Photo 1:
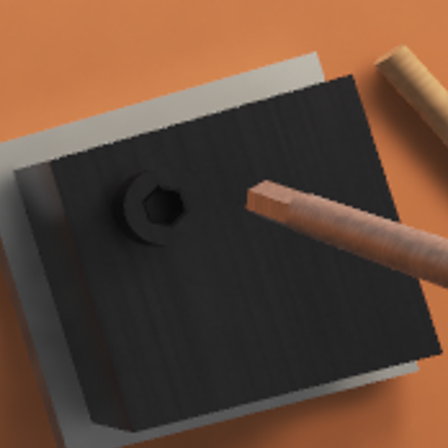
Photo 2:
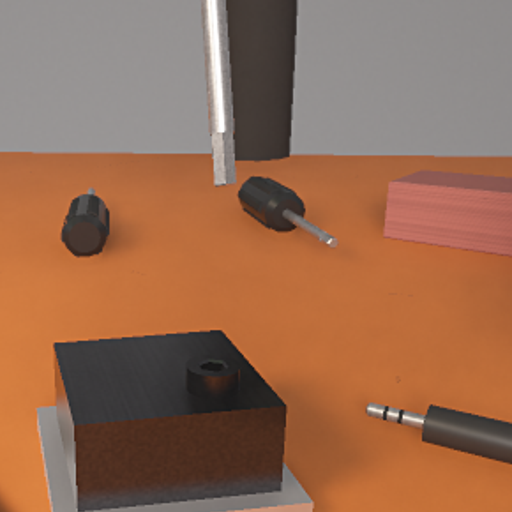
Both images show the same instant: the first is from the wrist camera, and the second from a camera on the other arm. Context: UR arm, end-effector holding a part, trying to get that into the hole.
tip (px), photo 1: (263, 198)
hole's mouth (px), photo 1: (166, 205)
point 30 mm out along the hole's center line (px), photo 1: (250, 193)
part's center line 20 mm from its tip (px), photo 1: (352, 230)
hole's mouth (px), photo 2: (213, 365)
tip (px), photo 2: (225, 185)
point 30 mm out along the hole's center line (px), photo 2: (217, 225)
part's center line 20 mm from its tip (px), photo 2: (218, 80)
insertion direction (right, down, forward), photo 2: [0.04, 0.95, 0.32]
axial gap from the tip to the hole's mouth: 37.6 mm
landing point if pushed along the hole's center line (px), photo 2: (219, 363)
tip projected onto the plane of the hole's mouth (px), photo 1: (155, 213)
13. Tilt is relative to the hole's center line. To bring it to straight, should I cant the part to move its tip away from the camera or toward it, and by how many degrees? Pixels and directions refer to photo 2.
Tip away from the camera, 13°
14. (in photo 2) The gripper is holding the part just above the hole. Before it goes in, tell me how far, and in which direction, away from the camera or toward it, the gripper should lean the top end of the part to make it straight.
13 degrees, toward the camera
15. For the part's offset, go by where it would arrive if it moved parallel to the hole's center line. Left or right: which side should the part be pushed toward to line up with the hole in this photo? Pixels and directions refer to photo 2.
left
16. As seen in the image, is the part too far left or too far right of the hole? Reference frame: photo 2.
Too far right
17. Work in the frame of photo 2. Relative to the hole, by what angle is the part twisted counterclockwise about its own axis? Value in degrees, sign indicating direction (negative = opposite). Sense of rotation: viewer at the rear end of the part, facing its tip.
-16
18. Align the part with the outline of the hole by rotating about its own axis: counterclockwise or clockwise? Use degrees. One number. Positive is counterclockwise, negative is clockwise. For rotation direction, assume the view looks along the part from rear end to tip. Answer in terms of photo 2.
16
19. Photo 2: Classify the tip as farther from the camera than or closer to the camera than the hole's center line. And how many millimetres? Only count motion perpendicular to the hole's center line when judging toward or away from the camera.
1.1 mm farther
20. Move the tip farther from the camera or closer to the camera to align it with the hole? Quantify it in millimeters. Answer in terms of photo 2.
1.1 mm closer
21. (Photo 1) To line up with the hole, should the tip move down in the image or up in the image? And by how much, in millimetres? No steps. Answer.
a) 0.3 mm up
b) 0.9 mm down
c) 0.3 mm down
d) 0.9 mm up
d
